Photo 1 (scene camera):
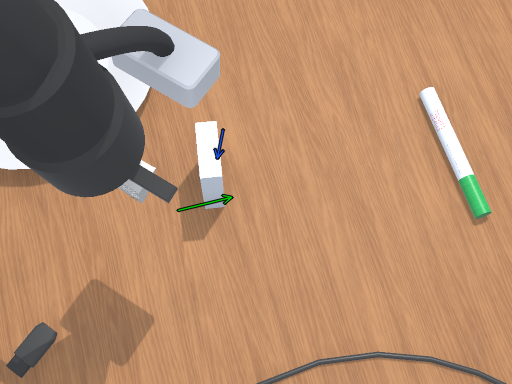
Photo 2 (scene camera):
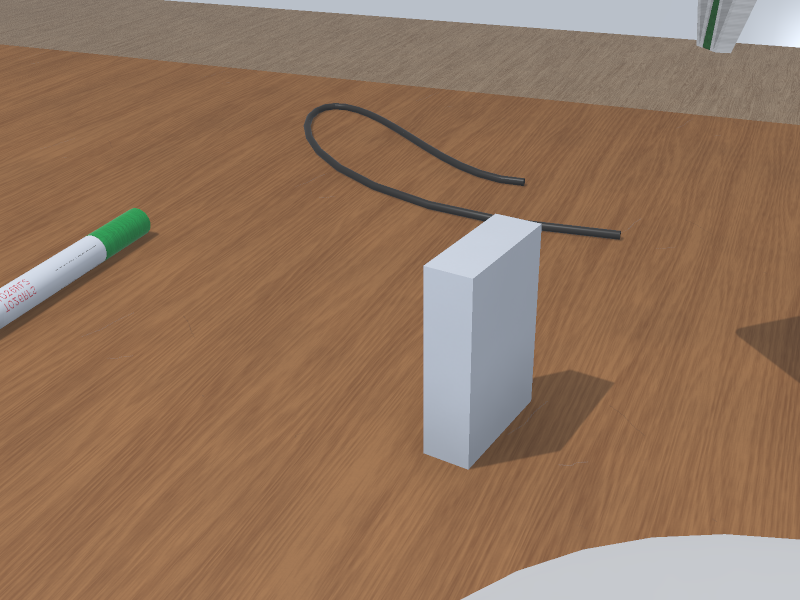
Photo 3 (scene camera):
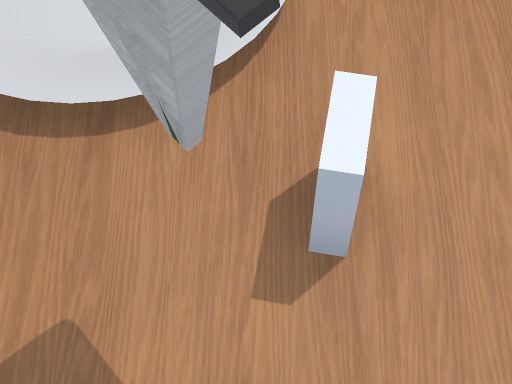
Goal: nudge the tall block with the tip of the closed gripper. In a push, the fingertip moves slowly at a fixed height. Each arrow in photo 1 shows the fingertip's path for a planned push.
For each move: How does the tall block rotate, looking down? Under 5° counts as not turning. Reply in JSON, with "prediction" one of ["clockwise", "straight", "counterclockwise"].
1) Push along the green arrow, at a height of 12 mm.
{"prediction": "counterclockwise"}
